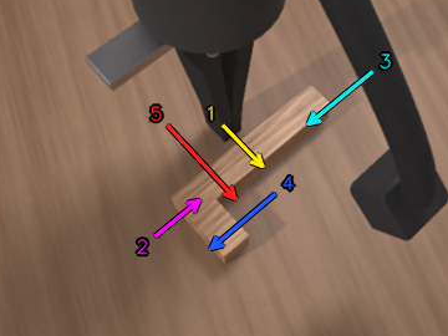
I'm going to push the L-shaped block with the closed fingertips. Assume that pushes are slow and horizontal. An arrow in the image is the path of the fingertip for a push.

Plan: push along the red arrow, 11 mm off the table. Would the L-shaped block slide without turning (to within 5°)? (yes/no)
no
